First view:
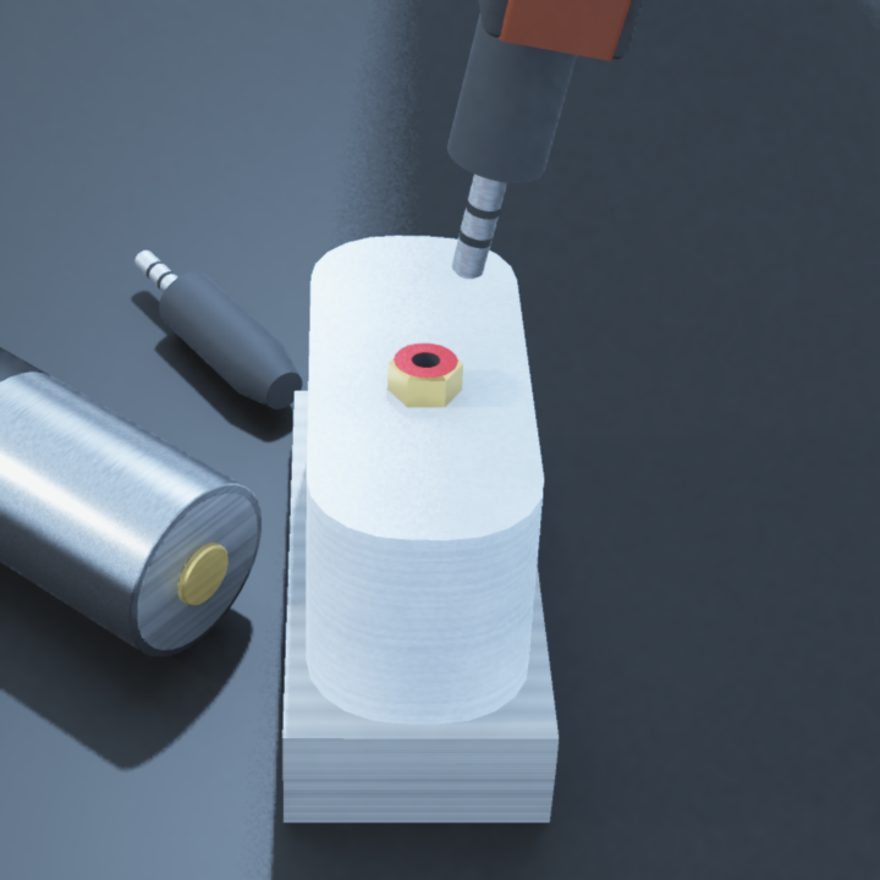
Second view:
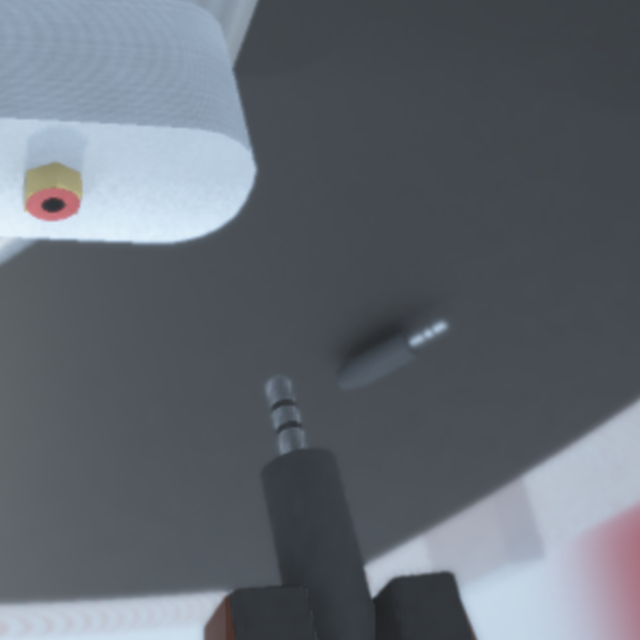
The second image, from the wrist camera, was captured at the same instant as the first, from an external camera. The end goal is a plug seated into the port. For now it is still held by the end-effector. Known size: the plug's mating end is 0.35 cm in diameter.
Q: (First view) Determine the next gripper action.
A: Swing the plug's rear end 10 degrees left, pivoting on its tip. Move the plug 4.2 mm left and 29.0 mm away from the camera. Then slide it straight in.
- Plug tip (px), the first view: [466, 273]
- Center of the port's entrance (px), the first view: [425, 360]
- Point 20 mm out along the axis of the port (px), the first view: [431, 221]
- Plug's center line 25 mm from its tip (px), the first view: [521, 61]
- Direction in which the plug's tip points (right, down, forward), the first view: [-0.21, 0.80, 0.56]
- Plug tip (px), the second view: [276, 381]
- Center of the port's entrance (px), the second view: [53, 204]
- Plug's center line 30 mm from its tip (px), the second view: [324, 582]
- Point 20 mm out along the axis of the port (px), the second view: [60, 322]
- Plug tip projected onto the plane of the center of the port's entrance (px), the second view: [244, 204]
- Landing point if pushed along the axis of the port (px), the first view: [454, 497]
